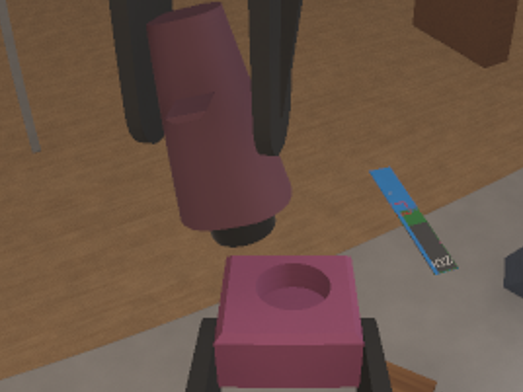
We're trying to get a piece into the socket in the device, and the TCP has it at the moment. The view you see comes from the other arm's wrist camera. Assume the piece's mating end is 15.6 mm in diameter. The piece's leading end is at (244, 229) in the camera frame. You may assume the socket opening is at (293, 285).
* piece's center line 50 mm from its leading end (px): (186, 25)
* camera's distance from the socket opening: 14.5 cm
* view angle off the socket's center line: 50.7 degrees
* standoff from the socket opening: 1.06 cm
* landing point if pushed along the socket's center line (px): (245, 264)
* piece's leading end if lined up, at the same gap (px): (293, 249)

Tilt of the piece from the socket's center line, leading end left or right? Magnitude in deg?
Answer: right, 12.3 degrees

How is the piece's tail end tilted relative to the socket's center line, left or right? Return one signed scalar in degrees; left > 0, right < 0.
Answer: +12.3

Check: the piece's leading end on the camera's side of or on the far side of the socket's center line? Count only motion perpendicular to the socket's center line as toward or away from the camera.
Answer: far side

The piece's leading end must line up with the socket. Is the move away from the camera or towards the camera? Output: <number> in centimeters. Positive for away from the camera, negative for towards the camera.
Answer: -0.85

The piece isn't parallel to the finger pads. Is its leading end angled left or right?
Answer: right

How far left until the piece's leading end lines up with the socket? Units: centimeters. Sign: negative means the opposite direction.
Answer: -1.11

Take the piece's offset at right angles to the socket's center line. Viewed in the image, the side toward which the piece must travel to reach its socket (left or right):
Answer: Right

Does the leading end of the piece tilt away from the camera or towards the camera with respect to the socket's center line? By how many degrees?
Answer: towards, 3.1 degrees

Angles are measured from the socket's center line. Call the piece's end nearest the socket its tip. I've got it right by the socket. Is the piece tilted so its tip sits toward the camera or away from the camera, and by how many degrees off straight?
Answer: Tip toward the camera, 3.1°
